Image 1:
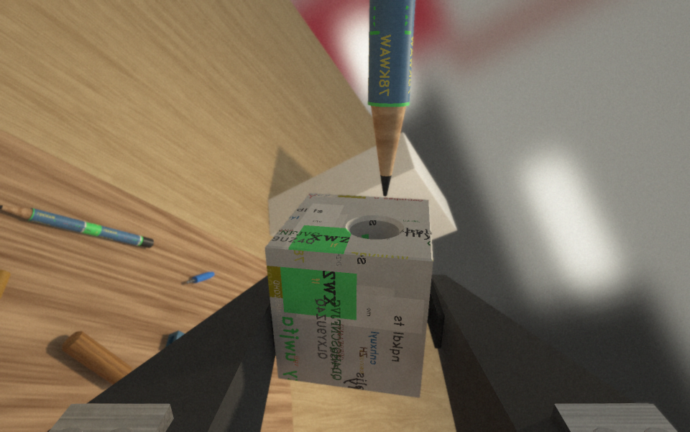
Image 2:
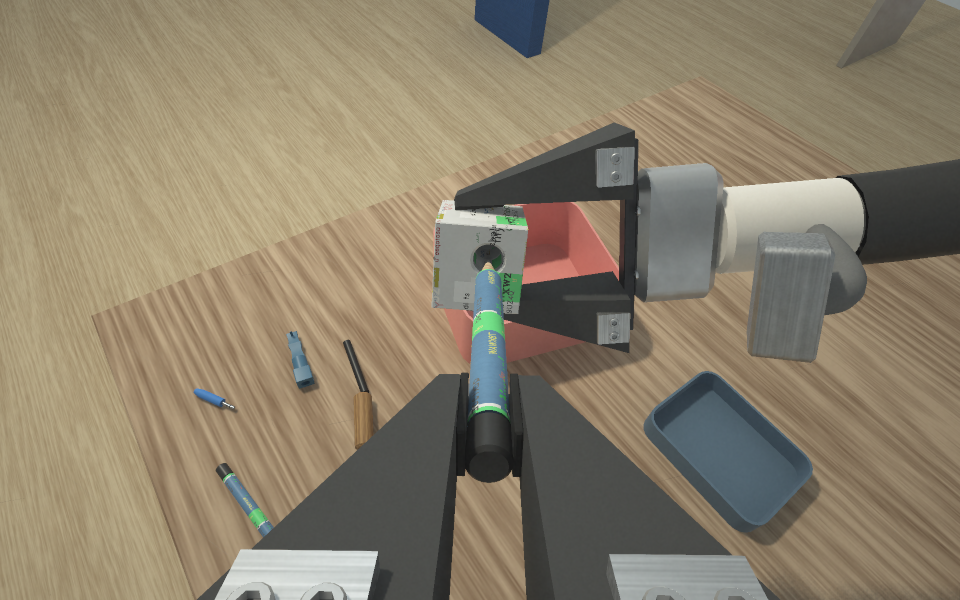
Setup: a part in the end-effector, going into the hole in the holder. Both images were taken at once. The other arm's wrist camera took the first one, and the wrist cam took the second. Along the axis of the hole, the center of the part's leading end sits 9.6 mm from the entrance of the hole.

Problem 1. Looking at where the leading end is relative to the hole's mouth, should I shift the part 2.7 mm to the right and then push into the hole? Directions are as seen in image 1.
Not yet. That move goes the wrong way. Shift the part 2.7 mm to the left. Then push it straight in.
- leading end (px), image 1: x=385, y=195
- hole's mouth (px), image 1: x=374, y=226
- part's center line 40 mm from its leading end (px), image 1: x=390, y=39
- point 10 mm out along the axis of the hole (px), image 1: x=375, y=194
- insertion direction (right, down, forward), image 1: [0.00, 0.92, 0.39]
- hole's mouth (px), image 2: x=488, y=260
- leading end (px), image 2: x=488, y=261
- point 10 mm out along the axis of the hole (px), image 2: x=488, y=267
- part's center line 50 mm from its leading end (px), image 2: x=488, y=305
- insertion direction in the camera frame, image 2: [0.00, -0.40, 0.92]
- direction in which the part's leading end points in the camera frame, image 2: [0.00, -0.40, 0.92]
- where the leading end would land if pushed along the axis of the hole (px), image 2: x=488, y=254
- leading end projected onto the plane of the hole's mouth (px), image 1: x=383, y=226
